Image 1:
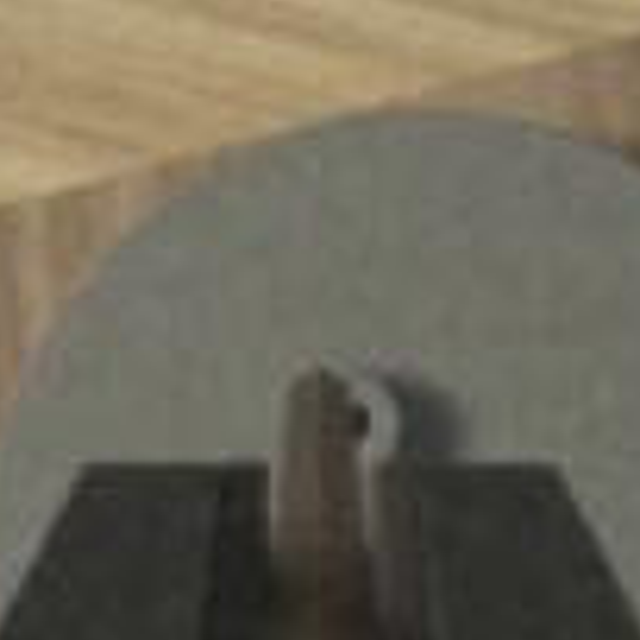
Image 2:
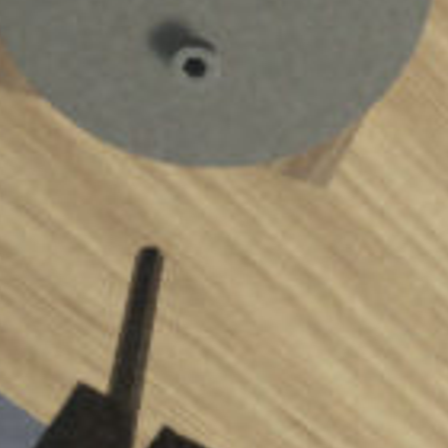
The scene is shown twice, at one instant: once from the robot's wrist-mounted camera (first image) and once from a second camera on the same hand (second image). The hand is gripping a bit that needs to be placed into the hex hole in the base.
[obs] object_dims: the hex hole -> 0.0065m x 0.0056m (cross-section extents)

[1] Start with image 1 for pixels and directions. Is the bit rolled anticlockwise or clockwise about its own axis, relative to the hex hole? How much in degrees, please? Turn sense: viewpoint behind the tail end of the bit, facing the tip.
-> Unclear from this view: somewhere between 20° clockwise and 10° anticlockwise. A closer look or another angle would help.

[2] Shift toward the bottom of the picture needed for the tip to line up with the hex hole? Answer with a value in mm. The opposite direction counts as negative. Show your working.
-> Tip at (319, 401), hex hole at (348, 425)
Gap along the axis ≈ 61.1 mm
Pushed straight in, it lands at (333, 361)
Its miss has a component of 64.7 px toward the top of the picture
Scale that way ≈ 8.85 px/mm
Offset = 64.7 / 8.85 = 7.3 mm
=> 7.3

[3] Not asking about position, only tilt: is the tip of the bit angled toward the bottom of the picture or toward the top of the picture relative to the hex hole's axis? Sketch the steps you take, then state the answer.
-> Tip at (319, 401)
50 mm back along its center line: (319, 578)
If it were straight, that would be at (293, 479)
The difference has a component of 99.8 px toward the bottom of the picture
At about 21.02 px/mm, that's 99.8 / 21.02 = 4.7 mm
Its tail end leans asin(4.7 / 50) = 5° that way, so its tip points toward the top of the picture
=> up

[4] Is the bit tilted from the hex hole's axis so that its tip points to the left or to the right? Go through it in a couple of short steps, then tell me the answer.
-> Tip at (319, 401)
50 mm back along its center line: (319, 578)
If it were straight, that would be at (293, 479)
The difference has a component of 26.5 px to the right
At about 19.78 px/mm, that's 26.5 / 19.78 = 1.3 mm
Its tail end leans asin(1.3 / 50) = 1° that way, so its tip points to the left
=> left
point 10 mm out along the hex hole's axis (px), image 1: (347, 434)
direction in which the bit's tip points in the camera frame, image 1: [0.00, 0.11, 0.99]
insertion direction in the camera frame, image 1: [0.03, 0.20, 0.98]
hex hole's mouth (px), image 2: (194, 67)
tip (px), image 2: (150, 255)
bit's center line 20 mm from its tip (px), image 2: (137, 325)
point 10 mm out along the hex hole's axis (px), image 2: (189, 88)
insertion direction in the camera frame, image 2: [0.16, -0.56, 0.81]
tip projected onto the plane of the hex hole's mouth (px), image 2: (184, 91)

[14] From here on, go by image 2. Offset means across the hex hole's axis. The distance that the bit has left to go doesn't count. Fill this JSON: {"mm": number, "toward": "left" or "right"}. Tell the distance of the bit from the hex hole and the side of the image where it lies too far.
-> {"mm": 1.2, "toward": "left"}
